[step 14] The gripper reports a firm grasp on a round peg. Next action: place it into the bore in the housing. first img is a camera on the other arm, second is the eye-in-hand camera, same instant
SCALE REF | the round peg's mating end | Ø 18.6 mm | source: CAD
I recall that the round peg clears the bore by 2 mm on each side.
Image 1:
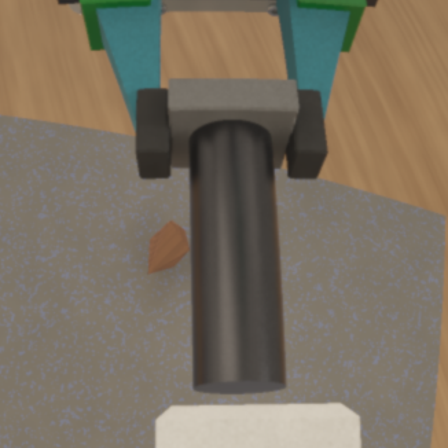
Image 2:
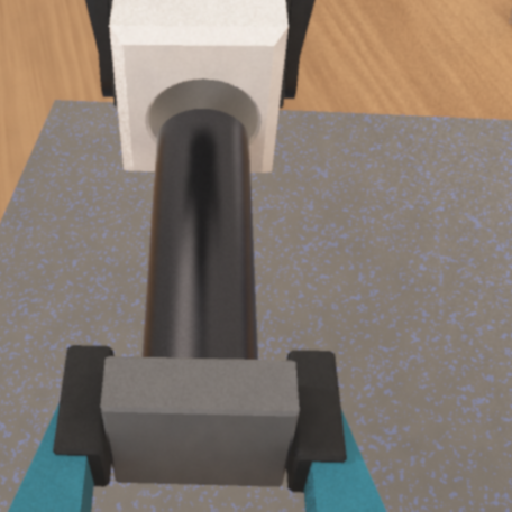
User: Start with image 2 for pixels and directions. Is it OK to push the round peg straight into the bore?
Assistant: Yes. It's lined up and straight, so slide it straight in.
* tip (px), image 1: (239, 388)
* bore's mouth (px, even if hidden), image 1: (240, 416)
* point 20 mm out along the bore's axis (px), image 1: (237, 317)
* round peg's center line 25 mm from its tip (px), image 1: (235, 268)
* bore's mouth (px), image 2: (203, 122)
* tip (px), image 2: (202, 142)
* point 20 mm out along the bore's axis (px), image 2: (202, 196)
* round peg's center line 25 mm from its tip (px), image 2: (201, 241)
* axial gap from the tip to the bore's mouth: 5.6 mm
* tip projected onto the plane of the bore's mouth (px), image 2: (203, 122)
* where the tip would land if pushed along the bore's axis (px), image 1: (240, 416)
